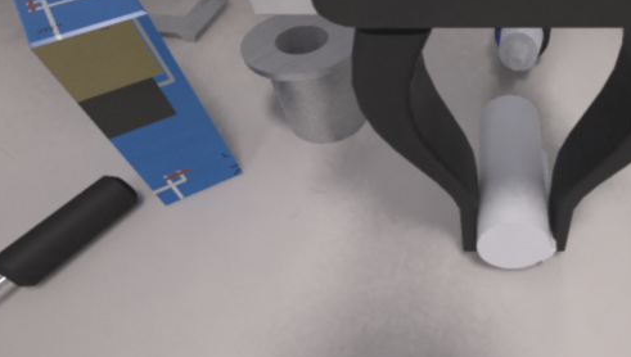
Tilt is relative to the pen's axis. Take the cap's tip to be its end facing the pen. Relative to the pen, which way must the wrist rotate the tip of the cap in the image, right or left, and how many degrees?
Right, 9 degrees
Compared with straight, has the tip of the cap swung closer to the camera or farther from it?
farther
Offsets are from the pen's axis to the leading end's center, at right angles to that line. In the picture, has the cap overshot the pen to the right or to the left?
It has overshot to the right.
